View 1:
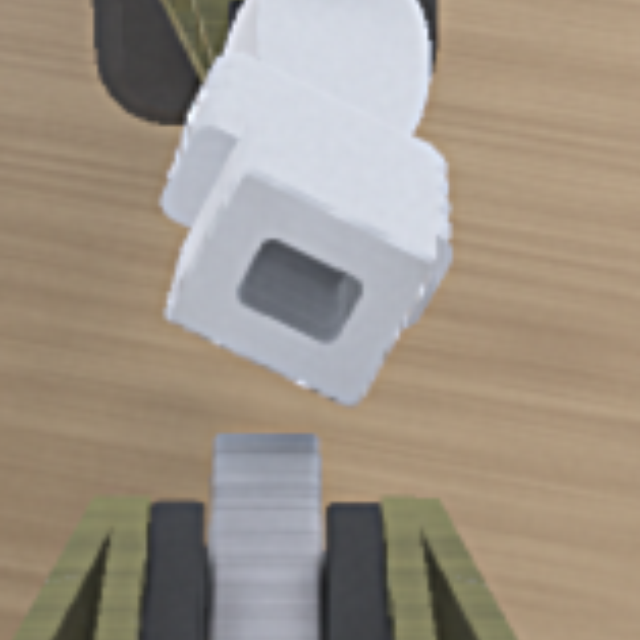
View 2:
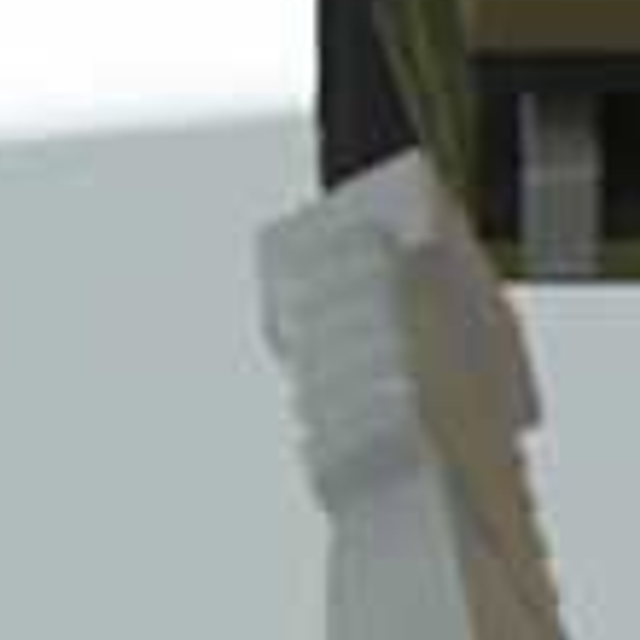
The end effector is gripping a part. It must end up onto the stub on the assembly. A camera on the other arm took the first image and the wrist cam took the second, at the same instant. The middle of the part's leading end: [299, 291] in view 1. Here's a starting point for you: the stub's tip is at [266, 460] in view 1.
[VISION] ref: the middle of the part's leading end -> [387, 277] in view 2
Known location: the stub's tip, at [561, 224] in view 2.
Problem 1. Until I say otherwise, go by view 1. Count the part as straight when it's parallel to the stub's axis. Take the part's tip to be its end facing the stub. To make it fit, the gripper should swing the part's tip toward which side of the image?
Right

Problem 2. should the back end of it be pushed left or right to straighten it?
left

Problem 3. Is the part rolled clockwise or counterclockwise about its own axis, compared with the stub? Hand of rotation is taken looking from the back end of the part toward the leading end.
counterclockwise

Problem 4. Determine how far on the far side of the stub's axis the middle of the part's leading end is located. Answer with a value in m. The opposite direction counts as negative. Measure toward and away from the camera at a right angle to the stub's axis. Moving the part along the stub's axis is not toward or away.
-0.008

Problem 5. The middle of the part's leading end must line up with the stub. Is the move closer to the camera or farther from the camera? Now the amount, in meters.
0.008 m farther

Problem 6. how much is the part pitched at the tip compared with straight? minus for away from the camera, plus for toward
+7°

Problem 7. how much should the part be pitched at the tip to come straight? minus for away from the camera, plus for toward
-7°

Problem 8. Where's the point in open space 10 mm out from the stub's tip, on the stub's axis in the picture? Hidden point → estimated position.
[266, 359]

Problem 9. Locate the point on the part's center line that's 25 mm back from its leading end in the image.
[317, 142]

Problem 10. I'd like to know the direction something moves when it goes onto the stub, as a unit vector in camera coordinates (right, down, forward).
[0.00, 0.43, -0.90]

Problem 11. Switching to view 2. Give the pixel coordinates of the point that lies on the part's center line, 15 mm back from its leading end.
[416, 437]

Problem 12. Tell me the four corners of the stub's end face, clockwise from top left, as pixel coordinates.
[522, 173], [599, 173], [598, 275], [523, 275]

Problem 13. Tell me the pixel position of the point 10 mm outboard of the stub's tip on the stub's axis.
[561, 314]

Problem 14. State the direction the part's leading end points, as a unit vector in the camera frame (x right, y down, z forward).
[-0.10, -0.51, 0.85]

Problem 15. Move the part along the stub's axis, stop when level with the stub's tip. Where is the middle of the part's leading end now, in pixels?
[389, 256]

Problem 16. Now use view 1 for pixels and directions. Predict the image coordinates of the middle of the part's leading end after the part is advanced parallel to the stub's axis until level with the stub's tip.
[300, 315]

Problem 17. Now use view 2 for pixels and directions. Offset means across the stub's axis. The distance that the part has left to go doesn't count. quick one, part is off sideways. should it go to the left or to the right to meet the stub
to the right

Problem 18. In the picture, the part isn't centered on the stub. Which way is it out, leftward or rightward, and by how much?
Leftward, 8 mm

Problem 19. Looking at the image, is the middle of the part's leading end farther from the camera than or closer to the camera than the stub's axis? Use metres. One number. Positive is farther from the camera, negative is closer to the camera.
+0.002
